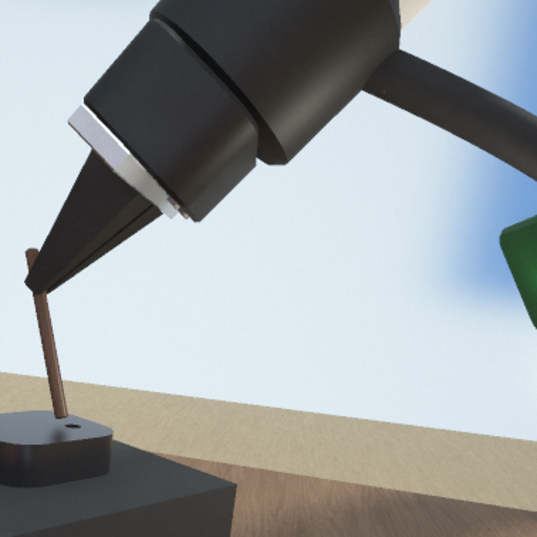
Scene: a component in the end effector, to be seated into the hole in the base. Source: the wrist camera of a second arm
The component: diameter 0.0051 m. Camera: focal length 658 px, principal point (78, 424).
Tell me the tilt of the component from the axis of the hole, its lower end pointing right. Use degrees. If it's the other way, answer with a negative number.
15
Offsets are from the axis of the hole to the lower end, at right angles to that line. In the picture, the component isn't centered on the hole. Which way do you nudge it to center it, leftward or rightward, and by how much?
Rightward, 4 mm
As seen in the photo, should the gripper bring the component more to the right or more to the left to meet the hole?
It should bring it more to the right.
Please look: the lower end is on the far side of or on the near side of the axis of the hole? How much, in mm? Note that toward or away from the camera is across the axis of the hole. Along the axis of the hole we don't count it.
Can't tell exactly from this view: somewhere between 1 mm to the near side and 9 mm to the far side. A closer look or another angle would help.
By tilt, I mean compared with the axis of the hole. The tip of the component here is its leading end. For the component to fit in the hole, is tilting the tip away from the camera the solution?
Yes
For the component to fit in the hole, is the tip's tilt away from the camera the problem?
No
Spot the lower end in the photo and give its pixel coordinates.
(61, 418)
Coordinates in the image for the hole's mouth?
(72, 426)
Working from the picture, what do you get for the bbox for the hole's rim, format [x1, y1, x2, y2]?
[64, 424, 81, 428]
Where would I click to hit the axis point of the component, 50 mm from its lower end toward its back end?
(38, 285)
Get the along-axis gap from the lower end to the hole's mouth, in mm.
2 mm
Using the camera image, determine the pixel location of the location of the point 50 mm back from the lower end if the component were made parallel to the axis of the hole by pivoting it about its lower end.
(71, 281)
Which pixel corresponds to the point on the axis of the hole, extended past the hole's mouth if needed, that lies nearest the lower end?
(73, 419)
